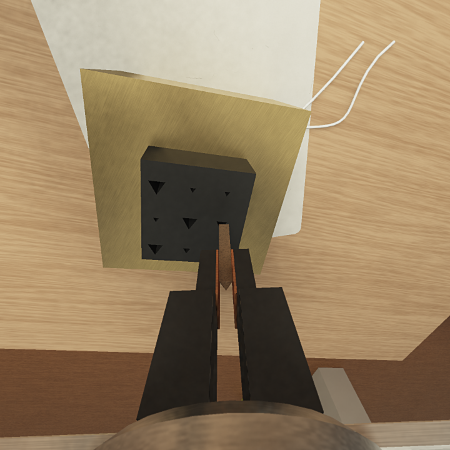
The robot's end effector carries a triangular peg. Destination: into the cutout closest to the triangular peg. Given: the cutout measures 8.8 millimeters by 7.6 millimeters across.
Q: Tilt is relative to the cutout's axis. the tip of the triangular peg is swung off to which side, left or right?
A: right
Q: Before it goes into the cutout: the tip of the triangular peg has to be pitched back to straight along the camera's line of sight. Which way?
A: Toward the lens
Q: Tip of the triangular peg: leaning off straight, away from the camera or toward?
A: Away
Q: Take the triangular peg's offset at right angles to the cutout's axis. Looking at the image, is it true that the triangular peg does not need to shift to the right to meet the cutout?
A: Yes
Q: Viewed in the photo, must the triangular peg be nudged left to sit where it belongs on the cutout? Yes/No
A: Yes
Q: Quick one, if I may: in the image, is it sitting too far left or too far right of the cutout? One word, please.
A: right
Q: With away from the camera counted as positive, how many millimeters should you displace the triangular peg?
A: 4.2 mm
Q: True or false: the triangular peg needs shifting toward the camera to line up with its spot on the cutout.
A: False
